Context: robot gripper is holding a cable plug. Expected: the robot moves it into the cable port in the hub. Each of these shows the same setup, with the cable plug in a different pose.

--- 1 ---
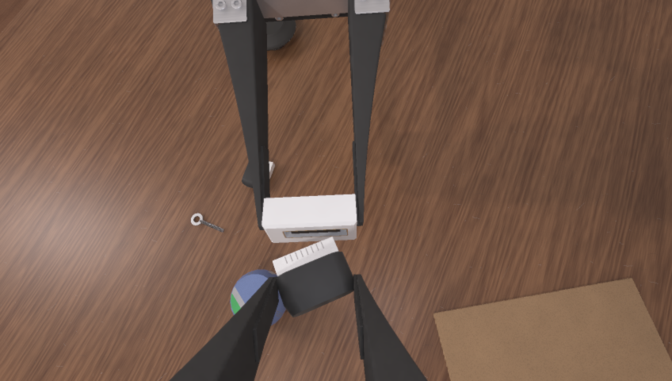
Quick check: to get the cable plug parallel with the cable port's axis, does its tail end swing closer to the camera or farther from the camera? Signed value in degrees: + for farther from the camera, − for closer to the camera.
-2
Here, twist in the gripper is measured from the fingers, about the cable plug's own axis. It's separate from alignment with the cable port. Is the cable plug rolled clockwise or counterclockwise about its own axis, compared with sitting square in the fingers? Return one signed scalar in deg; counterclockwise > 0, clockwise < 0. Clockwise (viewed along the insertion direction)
-1
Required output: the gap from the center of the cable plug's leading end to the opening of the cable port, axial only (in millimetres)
8.7

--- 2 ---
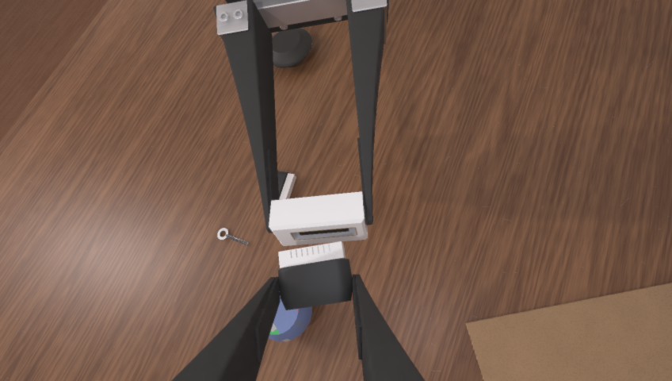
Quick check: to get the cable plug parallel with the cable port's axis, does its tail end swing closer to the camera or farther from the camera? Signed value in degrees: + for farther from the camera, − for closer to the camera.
-15
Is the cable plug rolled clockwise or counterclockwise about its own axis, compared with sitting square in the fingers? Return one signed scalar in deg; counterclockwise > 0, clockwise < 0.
7
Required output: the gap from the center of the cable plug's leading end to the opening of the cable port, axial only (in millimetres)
6.5

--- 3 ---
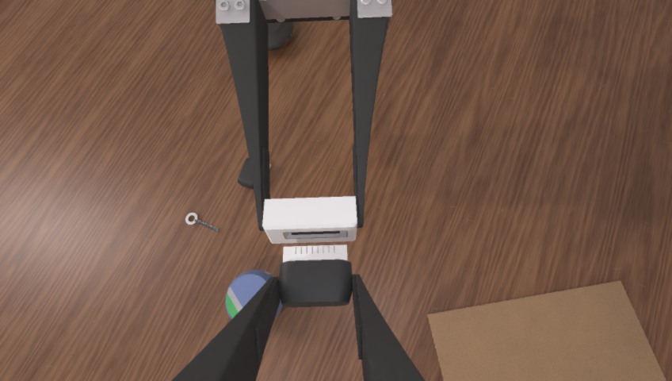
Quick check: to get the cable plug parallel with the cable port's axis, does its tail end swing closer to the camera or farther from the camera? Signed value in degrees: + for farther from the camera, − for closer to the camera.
0
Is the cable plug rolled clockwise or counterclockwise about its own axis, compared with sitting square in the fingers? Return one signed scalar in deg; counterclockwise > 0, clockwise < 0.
0
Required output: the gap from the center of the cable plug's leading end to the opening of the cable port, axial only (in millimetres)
7.0

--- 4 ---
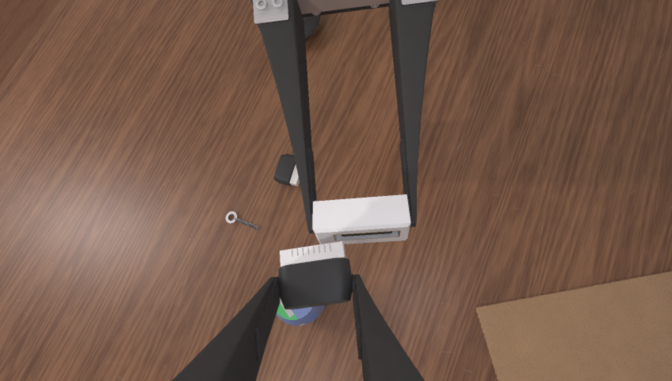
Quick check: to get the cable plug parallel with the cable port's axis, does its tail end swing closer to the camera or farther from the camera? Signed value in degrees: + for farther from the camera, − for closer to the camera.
-3
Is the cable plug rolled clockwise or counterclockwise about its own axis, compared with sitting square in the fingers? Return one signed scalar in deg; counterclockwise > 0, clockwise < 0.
7
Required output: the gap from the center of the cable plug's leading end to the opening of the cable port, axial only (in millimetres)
4.4

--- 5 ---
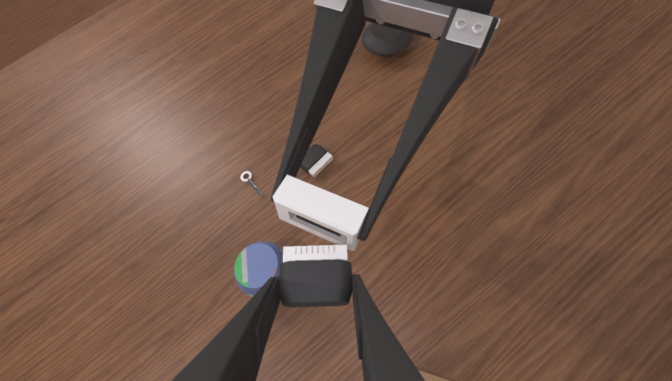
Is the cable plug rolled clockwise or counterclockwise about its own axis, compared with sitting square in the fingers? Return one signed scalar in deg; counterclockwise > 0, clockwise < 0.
0
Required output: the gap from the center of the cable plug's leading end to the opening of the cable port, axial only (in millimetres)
9.3

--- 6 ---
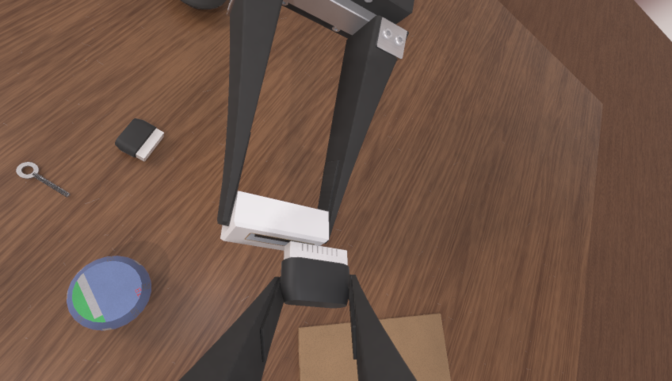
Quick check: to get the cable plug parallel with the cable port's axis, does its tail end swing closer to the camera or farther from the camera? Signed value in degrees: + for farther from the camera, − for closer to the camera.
0
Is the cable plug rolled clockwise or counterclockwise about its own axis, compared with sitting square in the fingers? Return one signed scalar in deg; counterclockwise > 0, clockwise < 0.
-31
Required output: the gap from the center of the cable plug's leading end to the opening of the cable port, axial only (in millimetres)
0.2

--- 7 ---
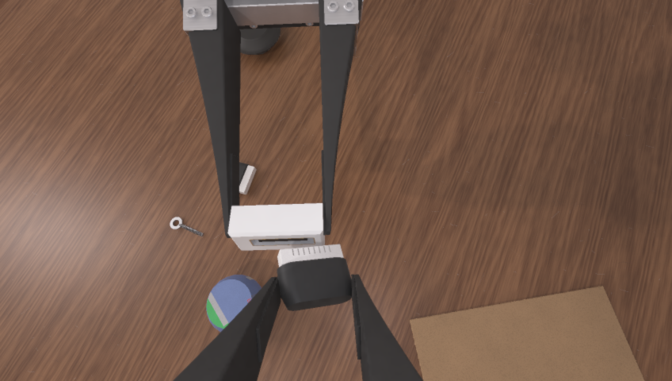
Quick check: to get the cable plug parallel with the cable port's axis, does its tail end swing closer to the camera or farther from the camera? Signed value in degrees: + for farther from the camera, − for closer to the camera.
6
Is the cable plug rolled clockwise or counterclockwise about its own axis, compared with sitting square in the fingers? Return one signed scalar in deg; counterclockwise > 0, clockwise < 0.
-18
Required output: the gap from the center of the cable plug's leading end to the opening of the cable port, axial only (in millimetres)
4.4

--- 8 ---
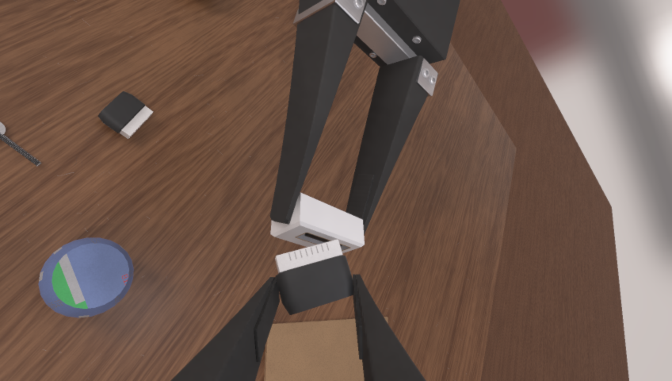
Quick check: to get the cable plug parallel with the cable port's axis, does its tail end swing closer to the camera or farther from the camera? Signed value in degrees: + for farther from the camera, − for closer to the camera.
-12
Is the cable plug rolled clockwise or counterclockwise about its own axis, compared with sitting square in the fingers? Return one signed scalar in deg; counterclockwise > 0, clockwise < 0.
-14
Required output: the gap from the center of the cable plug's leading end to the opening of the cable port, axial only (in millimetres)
6.3
